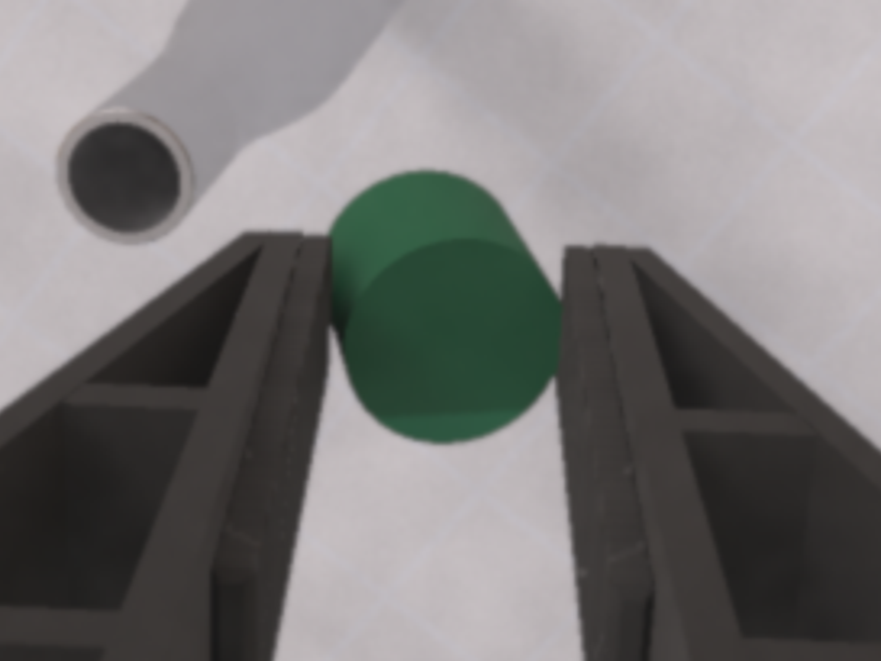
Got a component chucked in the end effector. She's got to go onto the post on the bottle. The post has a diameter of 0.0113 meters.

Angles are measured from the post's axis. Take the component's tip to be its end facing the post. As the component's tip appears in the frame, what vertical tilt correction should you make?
Tip tilted down
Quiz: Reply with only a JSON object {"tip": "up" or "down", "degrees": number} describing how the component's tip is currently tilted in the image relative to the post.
{"tip": "up", "degrees": 2}
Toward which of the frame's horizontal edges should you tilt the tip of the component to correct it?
Toward the bottom edge
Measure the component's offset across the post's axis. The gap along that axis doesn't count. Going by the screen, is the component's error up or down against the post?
The error is down on the screen.
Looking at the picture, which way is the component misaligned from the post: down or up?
Down
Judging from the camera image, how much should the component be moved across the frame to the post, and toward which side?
24.5 mm toward the left
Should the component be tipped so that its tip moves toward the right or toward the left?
Its tip should move toward the right.
